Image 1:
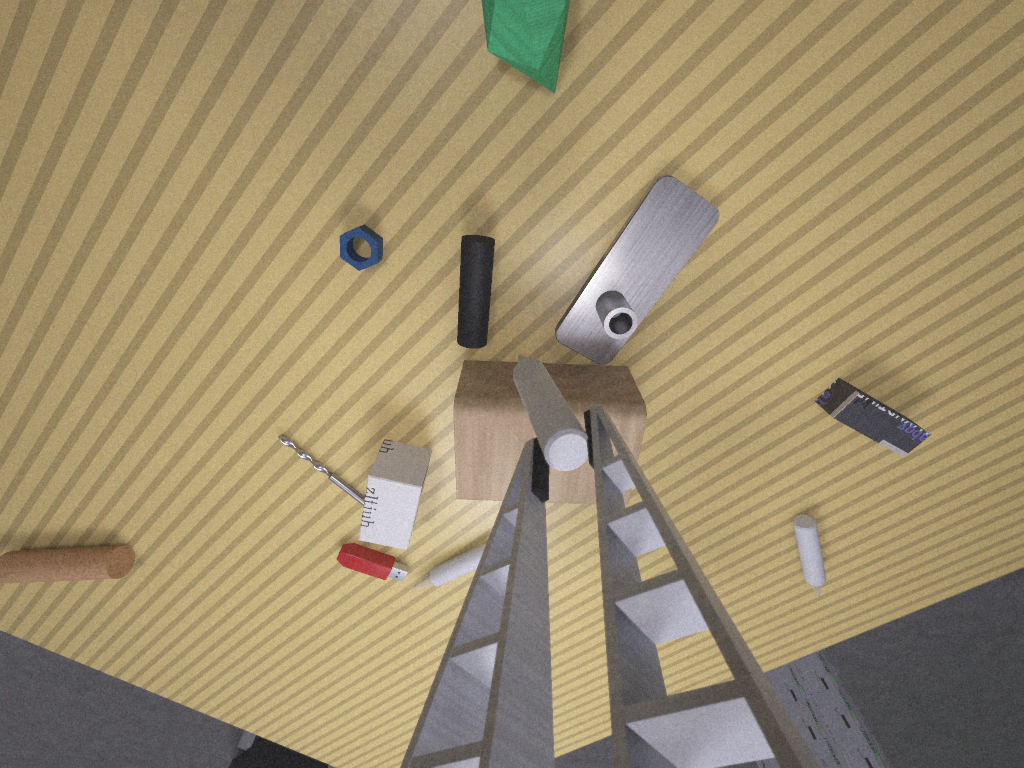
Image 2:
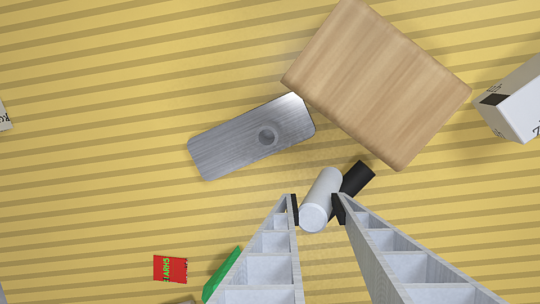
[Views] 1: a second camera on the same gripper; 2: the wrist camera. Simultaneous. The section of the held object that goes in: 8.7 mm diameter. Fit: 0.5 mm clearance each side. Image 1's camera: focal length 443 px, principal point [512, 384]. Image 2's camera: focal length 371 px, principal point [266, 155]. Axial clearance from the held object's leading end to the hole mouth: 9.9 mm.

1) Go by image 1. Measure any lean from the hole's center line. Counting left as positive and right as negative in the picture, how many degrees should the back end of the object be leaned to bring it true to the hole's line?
11°
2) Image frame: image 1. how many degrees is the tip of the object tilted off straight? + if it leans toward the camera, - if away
-4°
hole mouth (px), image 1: [620, 323]
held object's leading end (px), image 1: [520, 356]
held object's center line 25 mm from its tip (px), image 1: [531, 378]
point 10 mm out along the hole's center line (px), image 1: [625, 333]
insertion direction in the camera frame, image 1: [0.02, -0.49, 0.87]
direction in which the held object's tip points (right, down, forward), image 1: [-0.14, -0.37, 0.92]
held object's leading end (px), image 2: [335, 168]
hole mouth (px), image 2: [266, 137]
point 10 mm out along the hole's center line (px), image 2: [264, 140]
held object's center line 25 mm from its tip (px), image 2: [329, 180]
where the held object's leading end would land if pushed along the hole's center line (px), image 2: [333, 164]
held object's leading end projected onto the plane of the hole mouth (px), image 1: [520, 345]
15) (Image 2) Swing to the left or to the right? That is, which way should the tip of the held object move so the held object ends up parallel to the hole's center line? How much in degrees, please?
left, 12°
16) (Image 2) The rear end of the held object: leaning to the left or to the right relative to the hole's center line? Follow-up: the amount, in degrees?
left, 12°
